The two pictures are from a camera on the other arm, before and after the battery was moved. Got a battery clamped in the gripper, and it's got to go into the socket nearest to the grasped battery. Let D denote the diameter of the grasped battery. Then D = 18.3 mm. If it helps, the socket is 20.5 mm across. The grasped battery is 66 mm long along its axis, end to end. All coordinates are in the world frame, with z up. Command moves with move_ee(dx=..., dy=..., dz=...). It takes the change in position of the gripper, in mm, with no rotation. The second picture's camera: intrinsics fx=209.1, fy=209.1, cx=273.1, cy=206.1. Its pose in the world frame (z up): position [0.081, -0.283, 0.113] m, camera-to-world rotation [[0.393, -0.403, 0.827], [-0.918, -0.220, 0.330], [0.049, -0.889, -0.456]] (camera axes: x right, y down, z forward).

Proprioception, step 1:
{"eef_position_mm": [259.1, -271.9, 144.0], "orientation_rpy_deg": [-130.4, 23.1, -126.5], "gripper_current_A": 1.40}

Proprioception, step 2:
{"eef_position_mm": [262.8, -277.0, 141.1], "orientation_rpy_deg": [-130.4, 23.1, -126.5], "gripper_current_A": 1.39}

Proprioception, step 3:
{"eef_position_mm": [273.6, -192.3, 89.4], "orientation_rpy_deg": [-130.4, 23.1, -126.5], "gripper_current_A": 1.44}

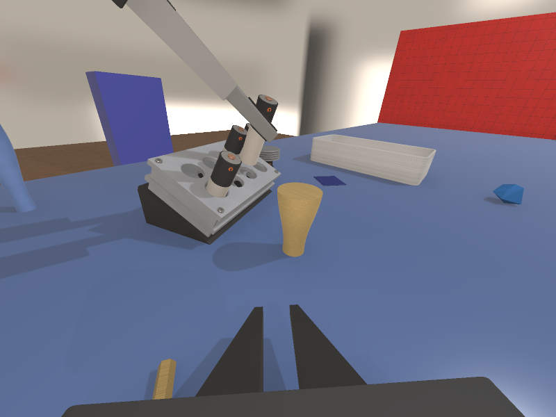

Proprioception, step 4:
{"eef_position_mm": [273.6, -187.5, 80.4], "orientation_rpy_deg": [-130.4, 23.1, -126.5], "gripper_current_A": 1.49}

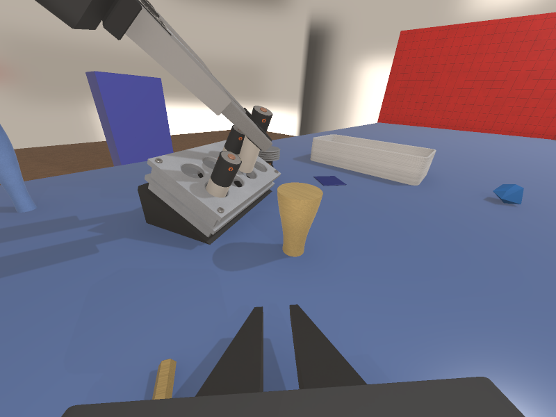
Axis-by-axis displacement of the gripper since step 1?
[14.5, 84.4, -63.6]
